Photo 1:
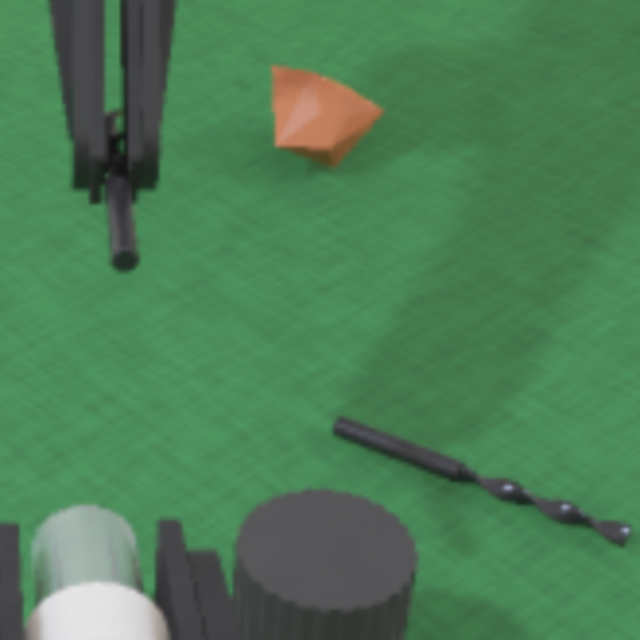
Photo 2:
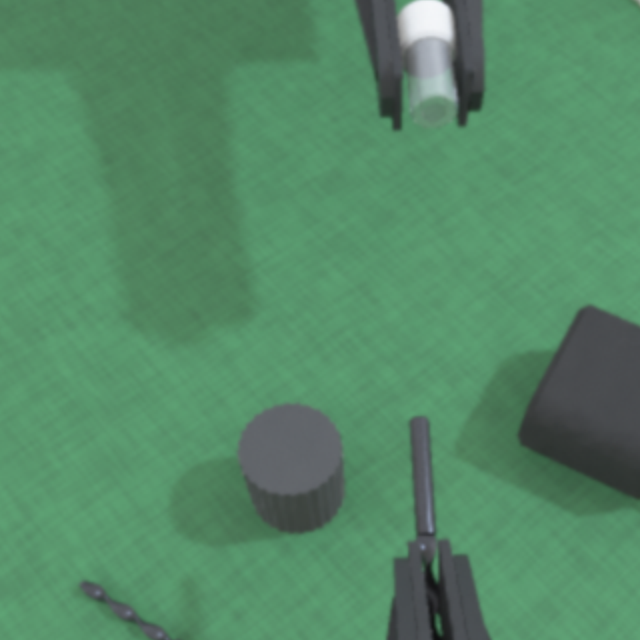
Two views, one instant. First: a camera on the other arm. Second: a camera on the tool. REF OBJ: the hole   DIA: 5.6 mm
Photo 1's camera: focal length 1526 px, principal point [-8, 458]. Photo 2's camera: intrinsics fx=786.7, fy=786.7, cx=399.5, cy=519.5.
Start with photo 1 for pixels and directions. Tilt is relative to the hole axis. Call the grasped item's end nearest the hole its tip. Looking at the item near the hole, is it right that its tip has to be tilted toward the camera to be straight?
Yes
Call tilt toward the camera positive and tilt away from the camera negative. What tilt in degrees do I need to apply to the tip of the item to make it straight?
+3°
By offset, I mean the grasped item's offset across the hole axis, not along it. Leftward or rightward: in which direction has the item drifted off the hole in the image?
Rightward
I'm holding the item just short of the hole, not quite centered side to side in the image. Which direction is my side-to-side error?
Rightward.
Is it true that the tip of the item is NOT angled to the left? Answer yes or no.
no
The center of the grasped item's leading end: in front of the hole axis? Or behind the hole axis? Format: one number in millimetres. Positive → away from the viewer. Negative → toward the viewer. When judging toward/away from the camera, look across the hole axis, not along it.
2.4
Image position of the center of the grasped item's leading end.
[124, 261]
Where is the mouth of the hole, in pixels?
[83, 546]
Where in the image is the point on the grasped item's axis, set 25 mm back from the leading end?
[117, 186]
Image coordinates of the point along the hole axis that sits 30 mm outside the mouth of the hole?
[66, 398]
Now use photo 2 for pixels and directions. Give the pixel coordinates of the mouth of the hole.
[434, 112]
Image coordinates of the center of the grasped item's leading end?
[419, 418]
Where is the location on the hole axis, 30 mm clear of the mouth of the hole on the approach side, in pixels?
[449, 234]
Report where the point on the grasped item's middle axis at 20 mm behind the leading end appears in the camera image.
[425, 516]
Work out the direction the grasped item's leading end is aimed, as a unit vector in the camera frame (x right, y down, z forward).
[-0.05, -0.96, 0.29]
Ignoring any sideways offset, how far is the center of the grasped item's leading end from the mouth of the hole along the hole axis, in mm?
69.9 mm
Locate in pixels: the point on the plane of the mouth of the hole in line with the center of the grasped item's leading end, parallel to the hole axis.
[387, 118]
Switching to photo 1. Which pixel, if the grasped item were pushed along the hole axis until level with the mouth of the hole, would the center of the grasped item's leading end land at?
[188, 549]
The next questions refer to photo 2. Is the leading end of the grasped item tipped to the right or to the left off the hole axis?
right
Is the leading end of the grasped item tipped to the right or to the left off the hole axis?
right
